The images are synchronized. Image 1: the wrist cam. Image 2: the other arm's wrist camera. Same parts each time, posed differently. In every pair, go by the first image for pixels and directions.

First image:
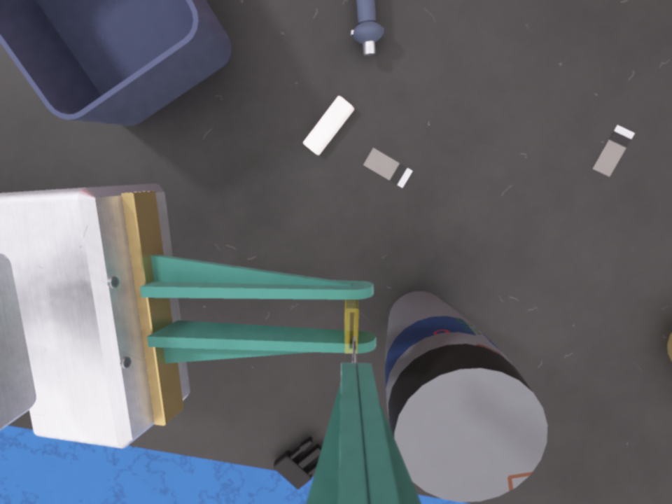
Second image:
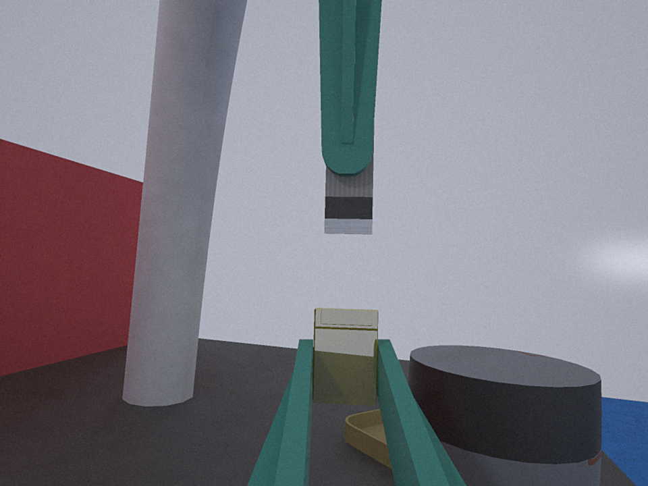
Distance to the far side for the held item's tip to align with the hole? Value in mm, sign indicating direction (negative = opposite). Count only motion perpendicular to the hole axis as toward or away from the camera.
0.0
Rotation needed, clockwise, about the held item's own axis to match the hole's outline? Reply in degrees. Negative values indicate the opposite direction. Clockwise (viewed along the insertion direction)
0
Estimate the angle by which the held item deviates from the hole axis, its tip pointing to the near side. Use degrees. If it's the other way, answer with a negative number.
0

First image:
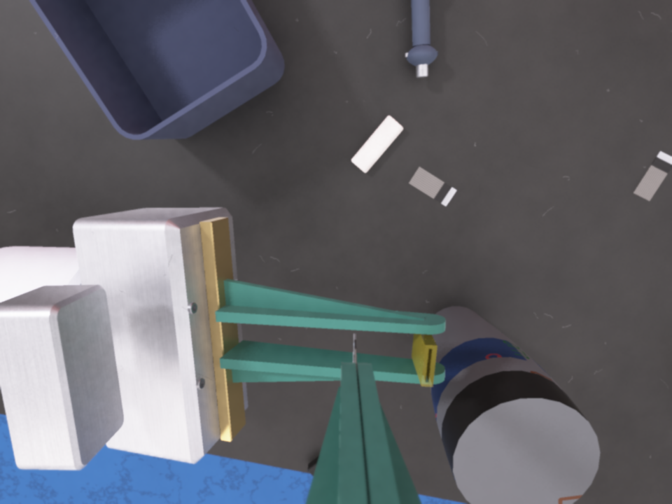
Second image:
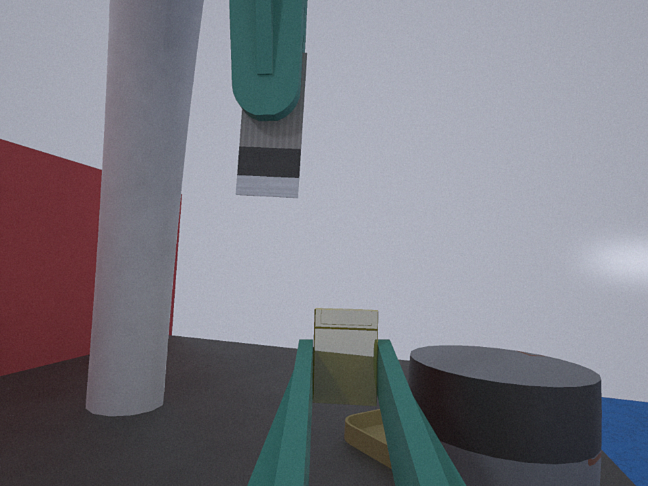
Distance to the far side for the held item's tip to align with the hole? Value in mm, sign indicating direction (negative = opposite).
23.7
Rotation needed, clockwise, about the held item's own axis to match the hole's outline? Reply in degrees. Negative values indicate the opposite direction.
1
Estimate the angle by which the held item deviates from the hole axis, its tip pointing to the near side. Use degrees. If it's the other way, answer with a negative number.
2

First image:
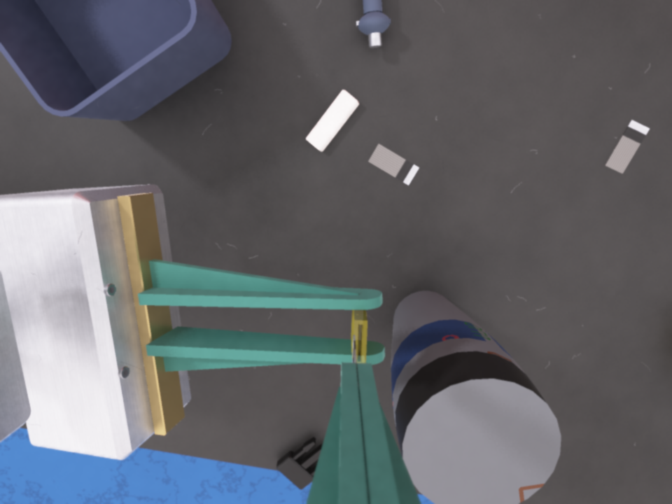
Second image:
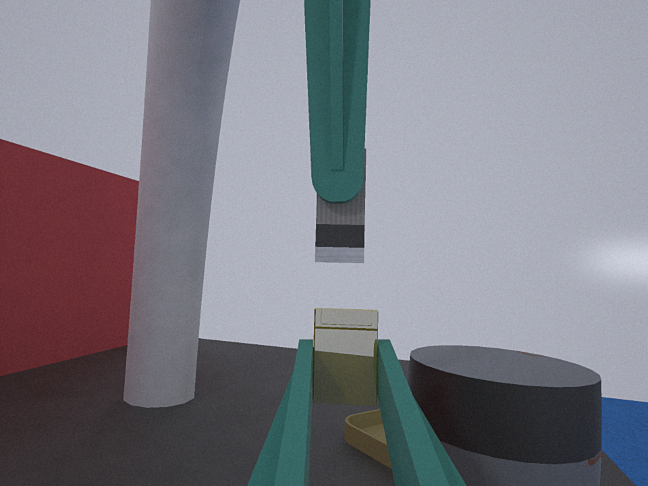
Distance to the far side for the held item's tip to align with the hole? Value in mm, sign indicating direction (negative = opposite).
2.3
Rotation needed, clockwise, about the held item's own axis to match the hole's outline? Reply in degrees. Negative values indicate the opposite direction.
0
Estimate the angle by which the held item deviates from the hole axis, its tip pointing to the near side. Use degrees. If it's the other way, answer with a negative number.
0

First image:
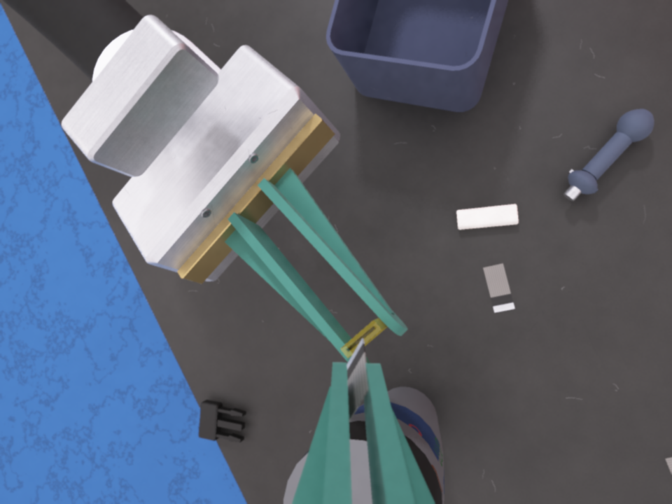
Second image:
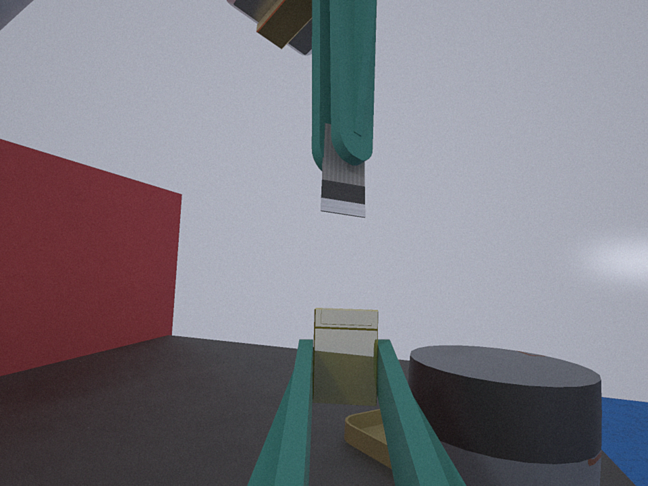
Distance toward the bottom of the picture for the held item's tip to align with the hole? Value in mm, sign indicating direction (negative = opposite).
-1.6
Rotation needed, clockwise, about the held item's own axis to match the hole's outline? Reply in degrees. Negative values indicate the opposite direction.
19
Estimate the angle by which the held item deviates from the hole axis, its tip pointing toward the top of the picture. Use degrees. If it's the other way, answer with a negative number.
15

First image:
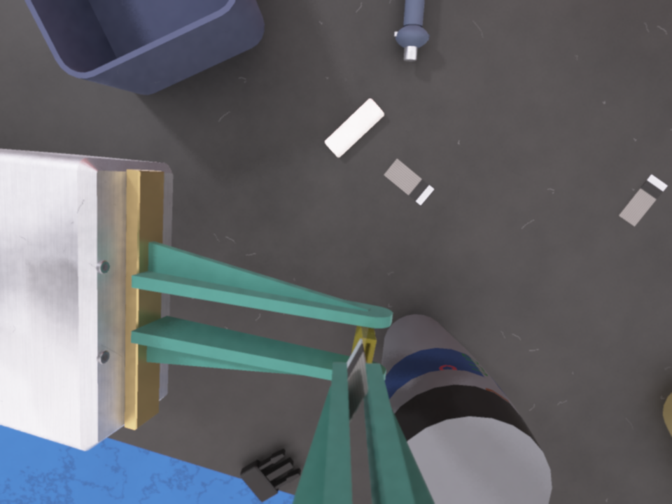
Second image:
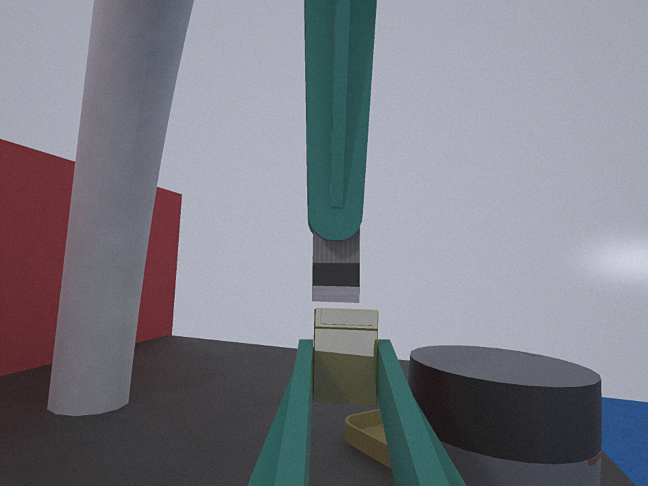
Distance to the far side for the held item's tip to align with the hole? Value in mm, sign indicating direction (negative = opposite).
3.9
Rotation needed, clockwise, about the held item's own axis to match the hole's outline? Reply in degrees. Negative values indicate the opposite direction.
-17
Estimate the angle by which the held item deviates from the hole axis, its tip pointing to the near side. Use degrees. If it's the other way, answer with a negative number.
0

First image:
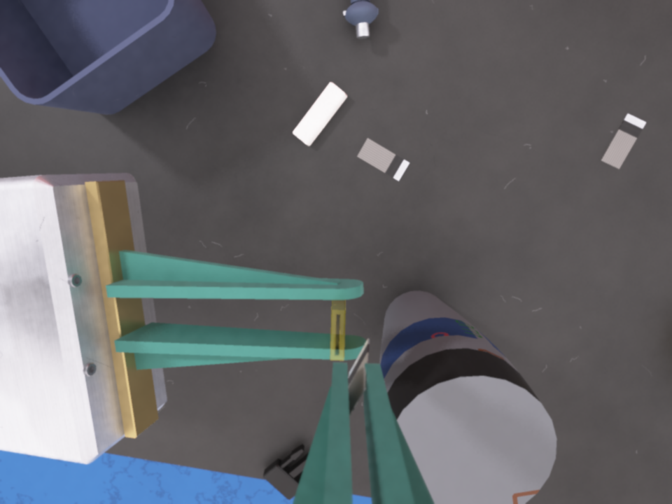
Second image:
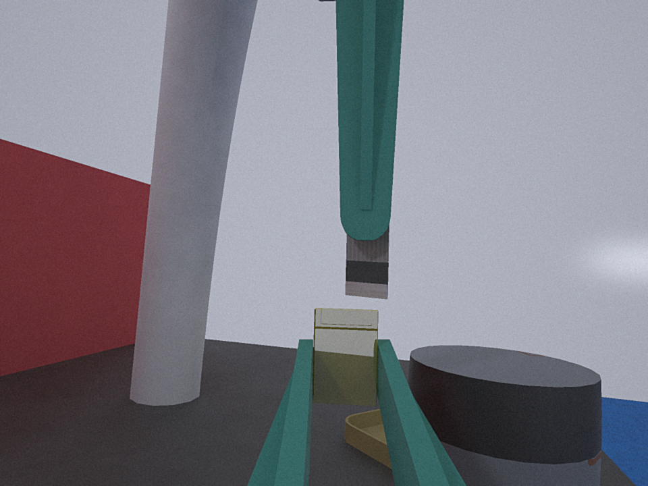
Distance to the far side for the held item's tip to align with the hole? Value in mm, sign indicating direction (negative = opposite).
-5.6
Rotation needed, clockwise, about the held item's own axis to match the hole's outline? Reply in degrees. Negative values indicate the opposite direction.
-25
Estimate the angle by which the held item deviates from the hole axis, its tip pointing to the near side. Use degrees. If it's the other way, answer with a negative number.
0
